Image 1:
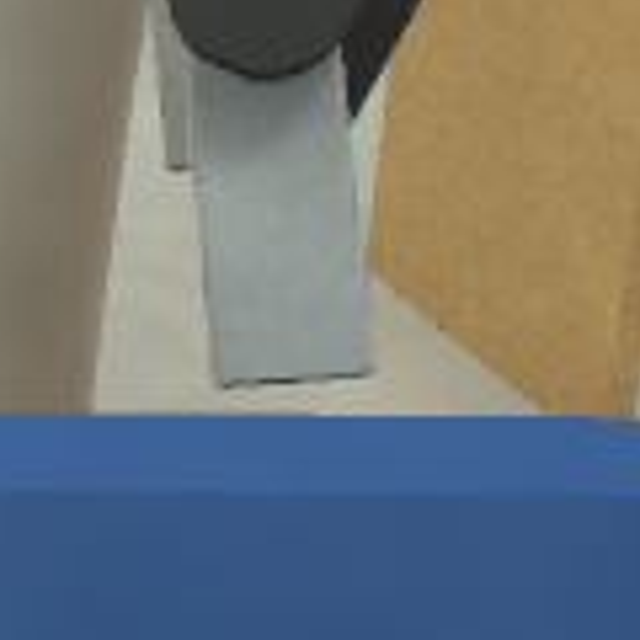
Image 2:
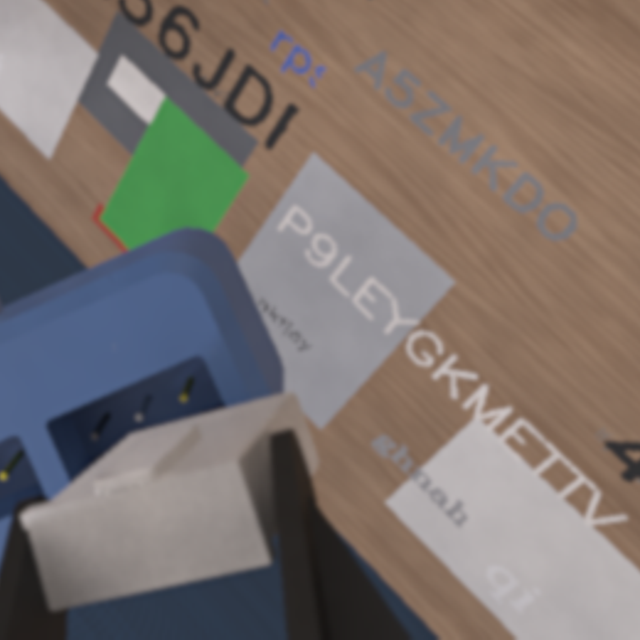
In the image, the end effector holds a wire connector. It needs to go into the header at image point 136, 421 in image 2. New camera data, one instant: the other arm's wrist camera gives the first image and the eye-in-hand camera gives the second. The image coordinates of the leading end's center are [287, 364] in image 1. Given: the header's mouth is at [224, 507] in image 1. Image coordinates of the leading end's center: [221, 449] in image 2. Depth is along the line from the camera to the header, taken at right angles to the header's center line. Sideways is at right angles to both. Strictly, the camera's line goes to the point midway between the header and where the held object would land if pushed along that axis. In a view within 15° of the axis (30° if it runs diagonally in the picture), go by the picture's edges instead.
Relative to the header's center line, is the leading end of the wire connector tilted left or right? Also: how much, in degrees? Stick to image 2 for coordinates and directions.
Right, 11 degrees
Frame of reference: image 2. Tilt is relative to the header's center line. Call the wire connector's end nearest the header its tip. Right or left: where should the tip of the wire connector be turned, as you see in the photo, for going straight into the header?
left
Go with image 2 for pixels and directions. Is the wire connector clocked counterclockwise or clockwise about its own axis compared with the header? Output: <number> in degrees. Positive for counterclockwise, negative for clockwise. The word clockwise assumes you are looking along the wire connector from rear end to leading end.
-5
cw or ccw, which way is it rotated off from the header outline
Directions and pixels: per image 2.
cw
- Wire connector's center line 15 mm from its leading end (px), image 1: [259, 93]
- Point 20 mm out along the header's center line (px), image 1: [213, 111]
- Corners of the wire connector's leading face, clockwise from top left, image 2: [127, 434], [295, 389], [322, 466], [150, 508]
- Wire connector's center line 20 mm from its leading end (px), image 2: [157, 519]
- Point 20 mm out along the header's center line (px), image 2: [104, 485]
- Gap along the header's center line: 8.0 mm
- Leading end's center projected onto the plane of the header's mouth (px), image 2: [227, 426]
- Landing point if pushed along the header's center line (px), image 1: [293, 517]
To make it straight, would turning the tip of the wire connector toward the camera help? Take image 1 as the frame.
Yes
